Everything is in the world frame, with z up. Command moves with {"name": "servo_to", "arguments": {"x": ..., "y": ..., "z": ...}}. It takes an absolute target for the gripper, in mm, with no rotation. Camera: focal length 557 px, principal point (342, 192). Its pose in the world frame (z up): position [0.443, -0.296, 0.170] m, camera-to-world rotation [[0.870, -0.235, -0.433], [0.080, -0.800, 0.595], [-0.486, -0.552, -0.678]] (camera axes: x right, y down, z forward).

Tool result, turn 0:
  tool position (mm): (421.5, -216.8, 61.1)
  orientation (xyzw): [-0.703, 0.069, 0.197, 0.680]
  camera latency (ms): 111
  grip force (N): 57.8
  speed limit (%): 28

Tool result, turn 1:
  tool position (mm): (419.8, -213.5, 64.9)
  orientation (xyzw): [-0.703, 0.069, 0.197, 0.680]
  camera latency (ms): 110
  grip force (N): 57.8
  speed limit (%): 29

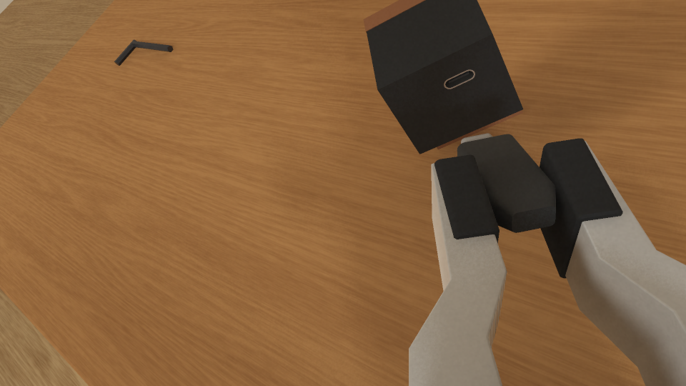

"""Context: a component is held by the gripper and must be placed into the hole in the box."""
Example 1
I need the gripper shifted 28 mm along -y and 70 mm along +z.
{"name": "servo_to", "arguments": {"x": 419.8, "y": -241.5, "z": 134.9}}
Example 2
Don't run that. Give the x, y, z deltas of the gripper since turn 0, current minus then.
(-1.7, 3.3, 3.8)
